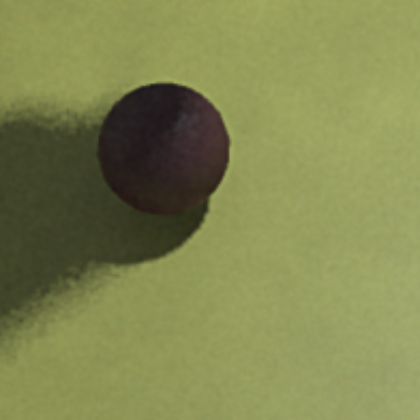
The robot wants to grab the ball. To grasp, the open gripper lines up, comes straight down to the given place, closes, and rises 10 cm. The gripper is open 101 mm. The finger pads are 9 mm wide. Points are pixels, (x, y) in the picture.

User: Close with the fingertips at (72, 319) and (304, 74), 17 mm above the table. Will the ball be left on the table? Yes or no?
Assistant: Yes
